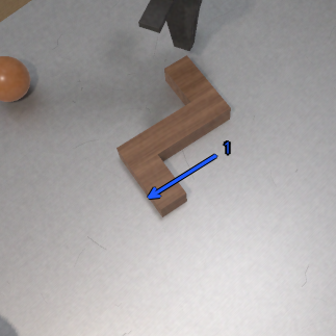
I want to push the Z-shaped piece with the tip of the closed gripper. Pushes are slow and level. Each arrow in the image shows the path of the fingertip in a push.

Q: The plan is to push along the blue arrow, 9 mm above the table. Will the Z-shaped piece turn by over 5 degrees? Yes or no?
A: Yes

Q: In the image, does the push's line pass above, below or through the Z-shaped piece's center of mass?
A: Below it

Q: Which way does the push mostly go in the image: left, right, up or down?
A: left

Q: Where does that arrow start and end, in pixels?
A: From (215, 156) to (149, 196)
